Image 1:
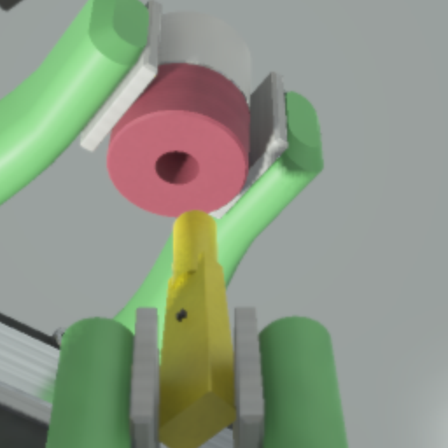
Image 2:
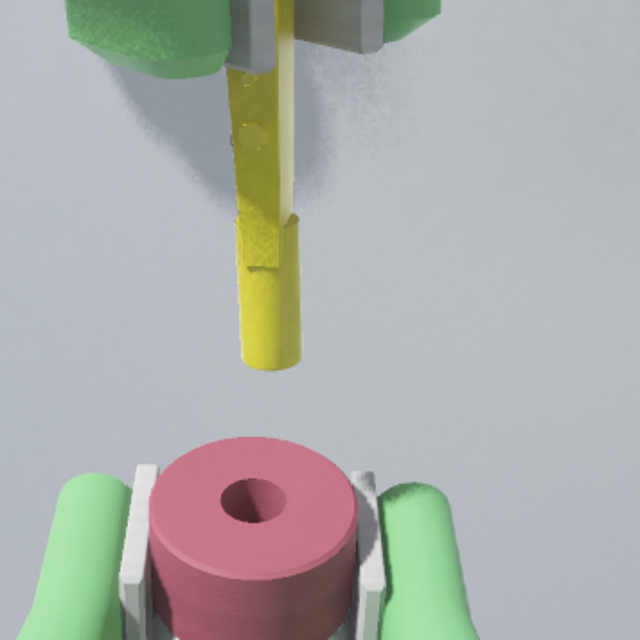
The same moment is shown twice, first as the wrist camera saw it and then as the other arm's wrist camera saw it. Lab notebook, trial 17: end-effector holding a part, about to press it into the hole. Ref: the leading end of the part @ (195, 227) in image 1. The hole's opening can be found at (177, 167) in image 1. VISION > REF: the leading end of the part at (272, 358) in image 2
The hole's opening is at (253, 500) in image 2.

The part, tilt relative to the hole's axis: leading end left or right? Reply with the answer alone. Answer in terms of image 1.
left
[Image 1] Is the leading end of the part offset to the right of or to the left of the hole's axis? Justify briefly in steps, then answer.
Leading end at (195, 227), hole at (177, 167)
Gap along the axis ≈ 13.4 mm
Pushed straight in, it lands at (200, 157)
Its miss has a component of 22.3 px right
Scale that way ≈ 7.47 px/mm
Offset = 22.3 / 7.47 = 3.0 mm
So: right
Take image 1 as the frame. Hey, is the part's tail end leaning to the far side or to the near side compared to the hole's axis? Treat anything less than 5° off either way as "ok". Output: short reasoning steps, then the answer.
If it were straight, the part would be seen about 44° from end-on
It's seen about 34° from end-on
Its tail end leans 44 - 34 = 10° to the near side, so its leading end points to the far side
So: near side
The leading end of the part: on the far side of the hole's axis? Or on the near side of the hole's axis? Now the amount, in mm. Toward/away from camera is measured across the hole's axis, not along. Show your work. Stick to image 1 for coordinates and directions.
Image 1: leading end at (195, 227), hole at (177, 167)
Image 2: leading end at (272, 358), hole at (253, 500)
Let g be the gap along the axis, d the offset away from image 1's camera, and s the offset to the right in image 1
s ≈ 3.0 mm
In image 1 it looks 7.2 mm out along the axis: 0.66 g + 0.75 d - 0.01 s = 7.2
In image 2 it looks 12.3 mm out along the axis: 0.75 g - 0.58 d + 0.33 s = 12.3
Solving: g = 13.4 mm, d = -2.2 mm
So: 2.2 mm to the near side
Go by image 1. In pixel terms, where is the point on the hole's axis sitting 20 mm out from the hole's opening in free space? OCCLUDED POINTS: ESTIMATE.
(166, 275)
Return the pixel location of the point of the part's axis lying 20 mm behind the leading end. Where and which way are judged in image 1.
(195, 328)
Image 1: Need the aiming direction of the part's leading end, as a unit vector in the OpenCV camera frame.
[0.01, -0.50, 0.87]
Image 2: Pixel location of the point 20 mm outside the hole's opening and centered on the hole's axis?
(255, 317)
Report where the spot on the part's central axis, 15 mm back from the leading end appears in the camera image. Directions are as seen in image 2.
(266, 194)
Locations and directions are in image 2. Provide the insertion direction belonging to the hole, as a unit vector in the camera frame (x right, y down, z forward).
[0.00, 0.84, 0.54]
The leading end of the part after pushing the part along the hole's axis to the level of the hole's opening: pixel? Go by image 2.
(269, 475)
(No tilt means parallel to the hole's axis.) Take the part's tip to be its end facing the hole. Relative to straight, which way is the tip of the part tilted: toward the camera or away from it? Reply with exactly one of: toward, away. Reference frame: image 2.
toward
